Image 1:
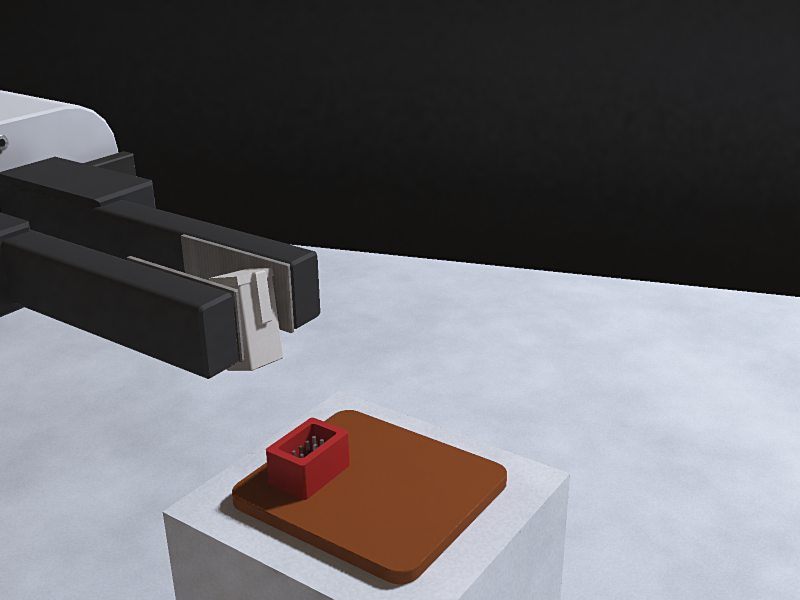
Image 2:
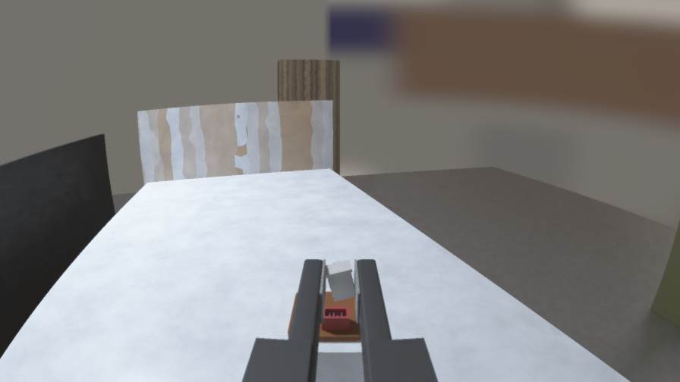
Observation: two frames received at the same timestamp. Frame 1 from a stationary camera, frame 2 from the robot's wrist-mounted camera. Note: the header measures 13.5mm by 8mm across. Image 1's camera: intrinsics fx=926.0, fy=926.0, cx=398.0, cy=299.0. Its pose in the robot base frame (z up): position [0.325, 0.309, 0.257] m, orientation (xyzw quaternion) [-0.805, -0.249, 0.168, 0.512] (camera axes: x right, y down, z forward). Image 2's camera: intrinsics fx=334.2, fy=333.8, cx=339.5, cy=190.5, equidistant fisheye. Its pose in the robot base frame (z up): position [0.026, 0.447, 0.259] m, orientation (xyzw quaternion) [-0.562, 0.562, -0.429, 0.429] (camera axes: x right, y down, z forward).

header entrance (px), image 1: [307, 440]
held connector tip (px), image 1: [255, 364]
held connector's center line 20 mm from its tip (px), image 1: [243, 280]
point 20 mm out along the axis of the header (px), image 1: [302, 367]
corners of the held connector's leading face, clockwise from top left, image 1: [225, 371], [259, 358], [284, 358], [251, 371]
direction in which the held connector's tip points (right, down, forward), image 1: [0.12, 0.98, 0.14]
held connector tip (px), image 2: [344, 294]
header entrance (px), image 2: [335, 312]
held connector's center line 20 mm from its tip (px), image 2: [337, 270]
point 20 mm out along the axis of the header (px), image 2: [335, 285]
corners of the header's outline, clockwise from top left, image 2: [325, 308], [346, 308], [346, 316], [324, 316]
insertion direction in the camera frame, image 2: [0.00, 0.96, 0.26]
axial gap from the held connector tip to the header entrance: 20.1 mm
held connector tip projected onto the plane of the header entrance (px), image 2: [344, 322]
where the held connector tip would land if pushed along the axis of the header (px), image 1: [262, 437]

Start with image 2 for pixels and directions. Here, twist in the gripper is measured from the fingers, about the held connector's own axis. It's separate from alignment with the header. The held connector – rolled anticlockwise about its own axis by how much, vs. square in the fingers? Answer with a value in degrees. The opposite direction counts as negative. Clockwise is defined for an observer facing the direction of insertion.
+10

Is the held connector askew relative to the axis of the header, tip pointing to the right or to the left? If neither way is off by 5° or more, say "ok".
right

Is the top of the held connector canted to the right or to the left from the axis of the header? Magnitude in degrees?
left, 10°

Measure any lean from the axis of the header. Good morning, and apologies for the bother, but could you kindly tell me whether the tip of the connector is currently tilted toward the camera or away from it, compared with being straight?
Away

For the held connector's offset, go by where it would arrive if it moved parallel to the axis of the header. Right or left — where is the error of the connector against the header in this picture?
Right

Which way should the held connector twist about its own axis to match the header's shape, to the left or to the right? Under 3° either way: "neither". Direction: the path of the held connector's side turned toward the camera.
left

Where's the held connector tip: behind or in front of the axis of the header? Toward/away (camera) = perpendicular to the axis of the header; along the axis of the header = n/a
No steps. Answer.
in front

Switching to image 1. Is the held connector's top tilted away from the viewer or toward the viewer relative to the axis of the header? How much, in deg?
away, 17°

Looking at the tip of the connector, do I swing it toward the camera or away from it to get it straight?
Away
